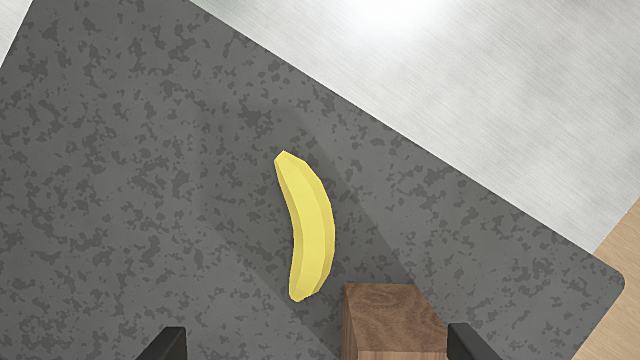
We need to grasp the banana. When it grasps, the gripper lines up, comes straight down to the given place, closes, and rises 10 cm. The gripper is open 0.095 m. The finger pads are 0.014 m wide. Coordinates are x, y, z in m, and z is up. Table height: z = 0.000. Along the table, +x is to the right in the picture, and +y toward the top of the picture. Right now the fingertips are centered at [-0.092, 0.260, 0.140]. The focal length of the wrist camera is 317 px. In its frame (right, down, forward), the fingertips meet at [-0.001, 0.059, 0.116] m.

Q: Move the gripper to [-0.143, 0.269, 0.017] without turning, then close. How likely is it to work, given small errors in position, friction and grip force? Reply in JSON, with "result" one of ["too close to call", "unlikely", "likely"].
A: {"result": "unlikely"}

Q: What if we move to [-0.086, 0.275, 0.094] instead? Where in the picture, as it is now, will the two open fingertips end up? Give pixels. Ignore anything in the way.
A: [233, 257] and [422, 255]
